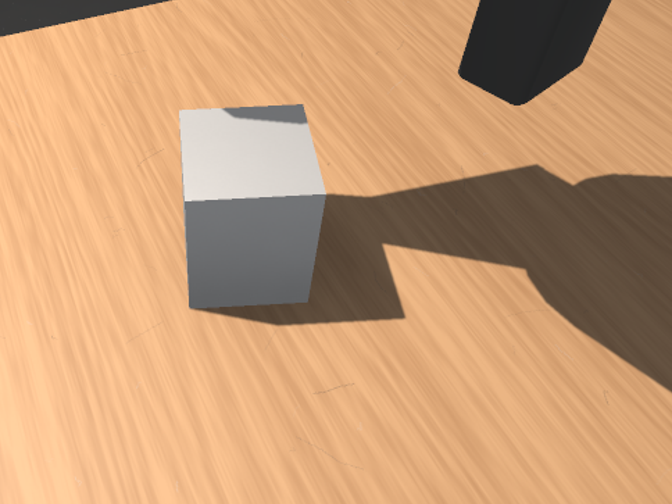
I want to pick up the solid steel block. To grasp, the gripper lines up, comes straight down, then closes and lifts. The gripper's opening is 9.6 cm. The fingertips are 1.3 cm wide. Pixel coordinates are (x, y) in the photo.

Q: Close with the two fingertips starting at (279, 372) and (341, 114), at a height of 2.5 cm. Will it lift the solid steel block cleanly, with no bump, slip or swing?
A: No
